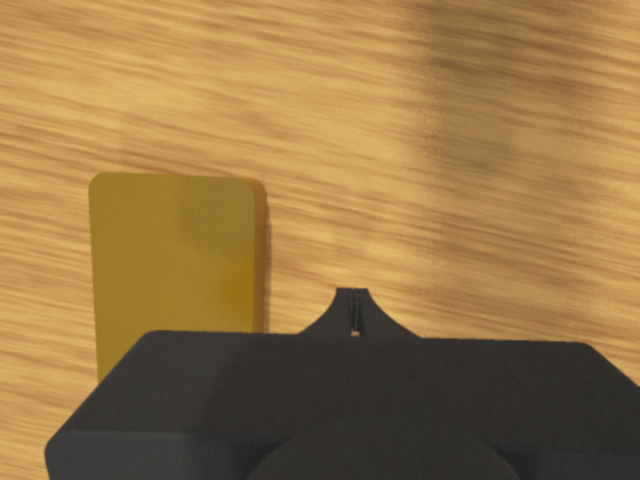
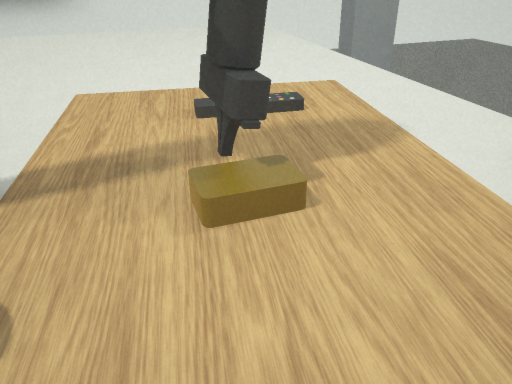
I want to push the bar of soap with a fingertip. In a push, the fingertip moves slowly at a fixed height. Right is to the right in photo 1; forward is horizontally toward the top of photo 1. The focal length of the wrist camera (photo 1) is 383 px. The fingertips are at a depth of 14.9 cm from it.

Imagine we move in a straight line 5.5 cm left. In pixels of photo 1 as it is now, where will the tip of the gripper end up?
[211, 298]

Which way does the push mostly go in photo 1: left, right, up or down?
left

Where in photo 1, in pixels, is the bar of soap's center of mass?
[186, 290]

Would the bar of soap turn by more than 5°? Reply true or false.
false

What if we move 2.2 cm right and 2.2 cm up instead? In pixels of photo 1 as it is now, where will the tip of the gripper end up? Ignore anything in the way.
[420, 321]

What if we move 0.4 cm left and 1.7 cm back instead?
[341, 341]

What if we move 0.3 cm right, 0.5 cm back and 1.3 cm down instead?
[355, 303]

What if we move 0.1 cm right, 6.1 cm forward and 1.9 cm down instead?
[353, 143]

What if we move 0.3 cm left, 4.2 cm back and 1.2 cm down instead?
[341, 383]
